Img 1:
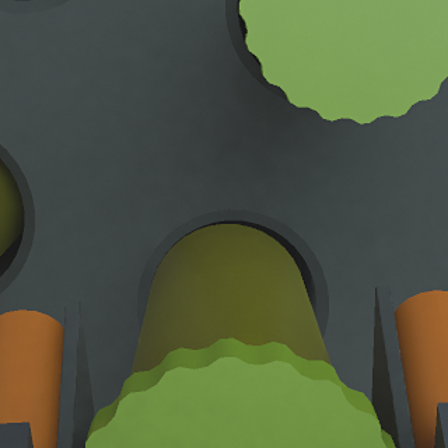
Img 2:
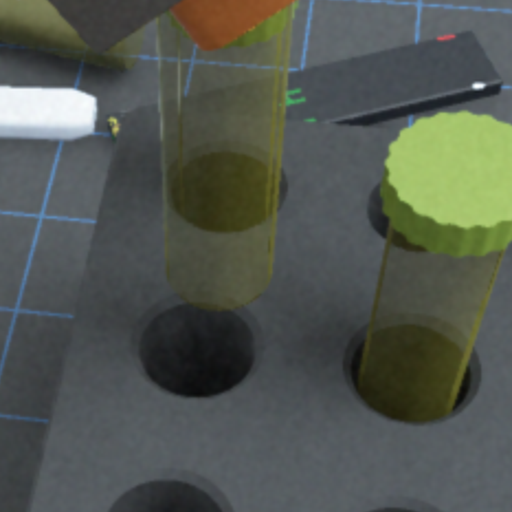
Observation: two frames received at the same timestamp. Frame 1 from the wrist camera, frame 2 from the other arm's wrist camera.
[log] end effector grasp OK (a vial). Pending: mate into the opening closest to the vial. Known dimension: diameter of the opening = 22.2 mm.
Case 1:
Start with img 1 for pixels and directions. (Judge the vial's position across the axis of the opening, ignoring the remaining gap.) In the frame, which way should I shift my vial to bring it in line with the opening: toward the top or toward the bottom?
bottom

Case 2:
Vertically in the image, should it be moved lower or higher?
Lower
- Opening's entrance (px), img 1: [233, 306]
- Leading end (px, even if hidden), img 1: [227, 300]
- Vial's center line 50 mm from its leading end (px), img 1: [232, 392]
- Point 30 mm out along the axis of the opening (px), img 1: [235, 350]
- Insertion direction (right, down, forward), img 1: [-0.01, -0.25, 0.97]
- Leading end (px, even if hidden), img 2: [218, 271]
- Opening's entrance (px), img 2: [197, 343]
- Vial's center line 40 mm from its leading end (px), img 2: [222, 91]
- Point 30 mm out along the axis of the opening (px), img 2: [197, 235]
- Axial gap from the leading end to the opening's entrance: 18.9 mm
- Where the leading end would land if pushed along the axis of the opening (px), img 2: [217, 337]
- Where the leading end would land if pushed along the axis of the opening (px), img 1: [226, 276]

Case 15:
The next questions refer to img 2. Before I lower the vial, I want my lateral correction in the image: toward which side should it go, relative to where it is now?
The left.

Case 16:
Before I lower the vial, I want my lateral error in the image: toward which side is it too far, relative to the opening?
The right.
